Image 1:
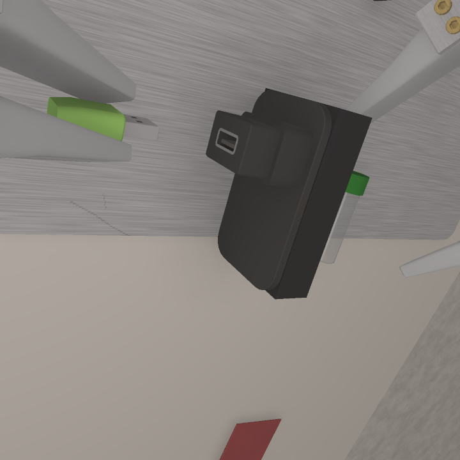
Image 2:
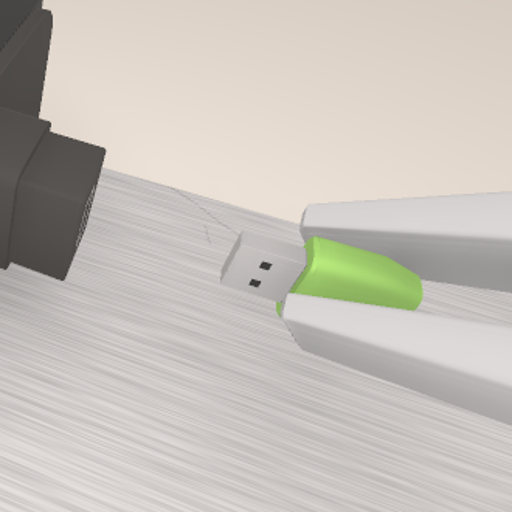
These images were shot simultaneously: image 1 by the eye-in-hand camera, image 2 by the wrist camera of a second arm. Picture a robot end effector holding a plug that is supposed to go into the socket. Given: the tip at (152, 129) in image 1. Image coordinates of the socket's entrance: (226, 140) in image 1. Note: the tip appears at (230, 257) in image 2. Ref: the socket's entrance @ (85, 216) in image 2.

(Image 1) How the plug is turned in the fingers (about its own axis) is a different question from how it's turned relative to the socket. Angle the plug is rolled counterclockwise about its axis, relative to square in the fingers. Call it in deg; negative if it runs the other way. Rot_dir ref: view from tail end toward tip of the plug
-25
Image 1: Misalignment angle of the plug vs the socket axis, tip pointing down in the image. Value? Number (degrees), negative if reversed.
-2
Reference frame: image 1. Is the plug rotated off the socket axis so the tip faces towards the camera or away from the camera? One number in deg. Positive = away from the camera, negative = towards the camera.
0
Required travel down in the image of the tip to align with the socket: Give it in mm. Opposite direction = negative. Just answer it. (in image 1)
-1
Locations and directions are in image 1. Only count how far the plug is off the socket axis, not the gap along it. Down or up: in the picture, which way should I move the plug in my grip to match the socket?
up
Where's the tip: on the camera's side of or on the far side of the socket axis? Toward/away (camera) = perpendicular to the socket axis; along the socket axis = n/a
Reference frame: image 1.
camera's side
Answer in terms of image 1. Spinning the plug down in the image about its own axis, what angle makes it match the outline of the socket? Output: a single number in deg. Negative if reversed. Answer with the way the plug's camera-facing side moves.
-2
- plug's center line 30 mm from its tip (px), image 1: (54, 114)
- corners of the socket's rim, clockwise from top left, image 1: (220, 130), (237, 138), (233, 152), (216, 143)
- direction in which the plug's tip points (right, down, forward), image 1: [0.83, 0.02, 0.55]
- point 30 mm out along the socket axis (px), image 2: (229, 264)
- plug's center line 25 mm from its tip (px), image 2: (366, 298)
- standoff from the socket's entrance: 30 mm
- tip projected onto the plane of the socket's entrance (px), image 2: (87, 209)
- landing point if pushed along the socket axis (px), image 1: (228, 143)
